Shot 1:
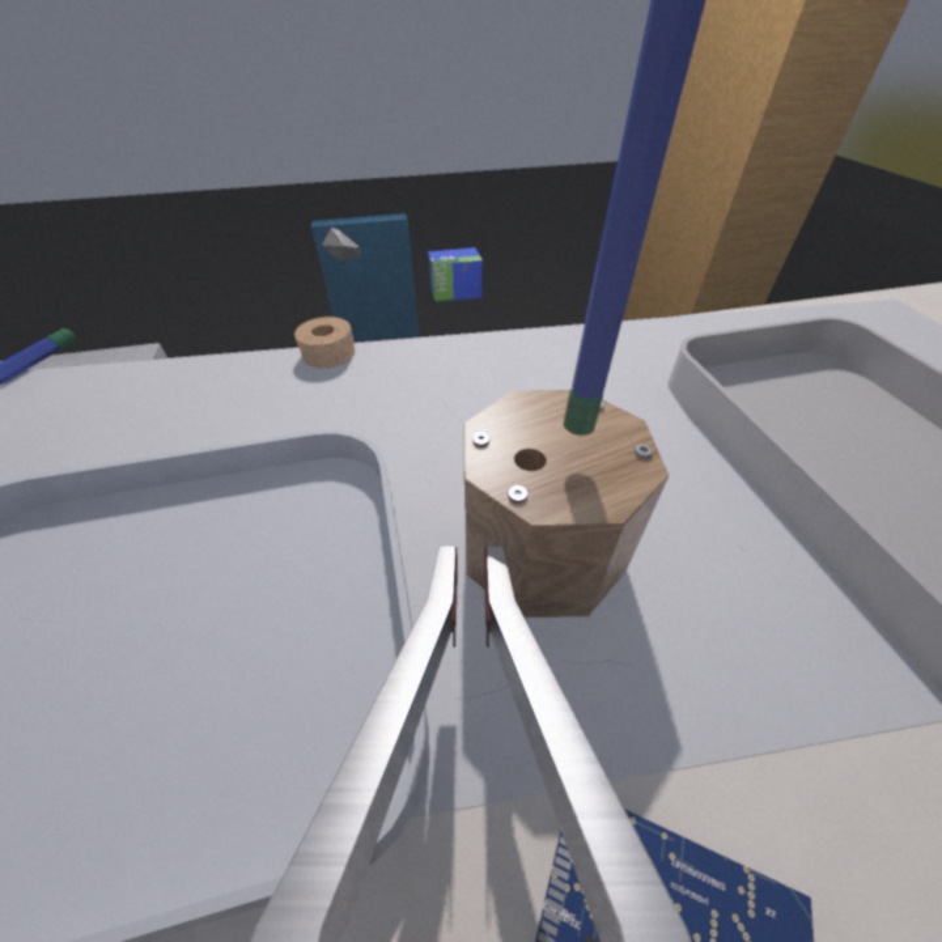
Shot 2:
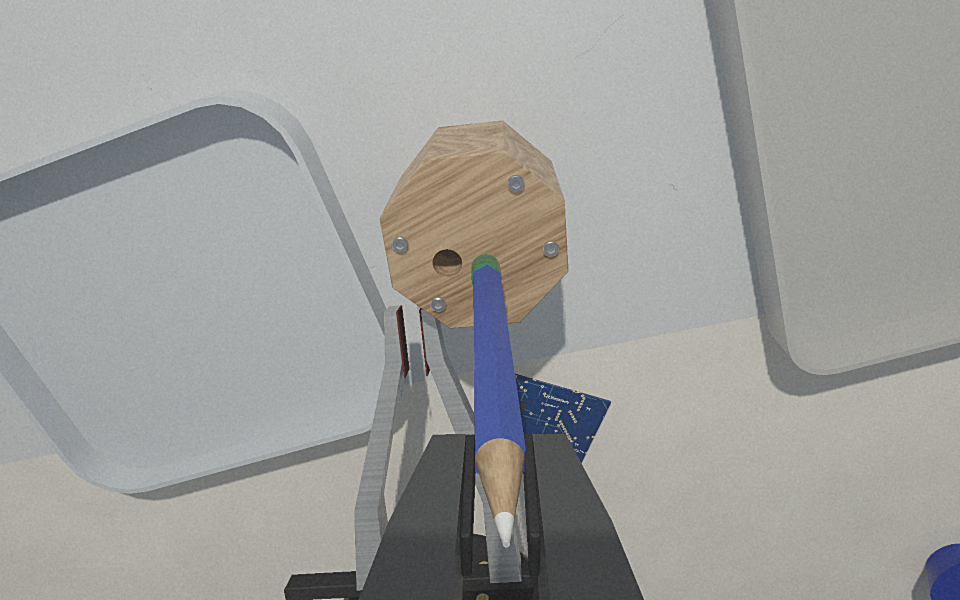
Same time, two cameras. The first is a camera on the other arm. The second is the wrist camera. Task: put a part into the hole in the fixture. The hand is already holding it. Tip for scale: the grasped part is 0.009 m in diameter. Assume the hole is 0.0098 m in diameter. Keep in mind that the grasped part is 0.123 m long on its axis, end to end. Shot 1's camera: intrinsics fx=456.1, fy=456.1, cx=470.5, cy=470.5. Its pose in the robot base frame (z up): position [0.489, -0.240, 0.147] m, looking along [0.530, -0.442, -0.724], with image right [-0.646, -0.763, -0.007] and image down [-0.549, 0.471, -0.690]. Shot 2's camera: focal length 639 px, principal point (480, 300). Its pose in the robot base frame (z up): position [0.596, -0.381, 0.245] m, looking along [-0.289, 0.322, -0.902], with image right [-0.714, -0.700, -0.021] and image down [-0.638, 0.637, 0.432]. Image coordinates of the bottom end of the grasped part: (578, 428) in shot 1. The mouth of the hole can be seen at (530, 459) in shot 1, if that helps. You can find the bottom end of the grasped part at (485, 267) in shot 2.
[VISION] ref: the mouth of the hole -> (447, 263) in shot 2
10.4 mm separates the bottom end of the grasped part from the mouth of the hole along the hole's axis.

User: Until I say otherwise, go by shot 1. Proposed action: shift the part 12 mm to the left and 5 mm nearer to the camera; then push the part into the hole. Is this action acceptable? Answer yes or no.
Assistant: No. Swing the part's tail end 6 deg nearer to the camera, pivoting on its leading end. Then make that move, and push it straight in.
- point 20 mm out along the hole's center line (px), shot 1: (536, 405)
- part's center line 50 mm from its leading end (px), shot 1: (623, 234)
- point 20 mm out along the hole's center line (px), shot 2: (442, 288)
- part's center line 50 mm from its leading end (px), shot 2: (490, 328)
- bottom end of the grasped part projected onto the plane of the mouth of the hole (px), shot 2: (486, 254)
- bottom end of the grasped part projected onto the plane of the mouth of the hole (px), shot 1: (572, 455)
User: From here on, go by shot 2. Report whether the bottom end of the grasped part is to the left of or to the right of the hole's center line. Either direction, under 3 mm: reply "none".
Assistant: right
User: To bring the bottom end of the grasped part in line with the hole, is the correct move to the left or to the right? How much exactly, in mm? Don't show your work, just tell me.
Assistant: left, 12 mm
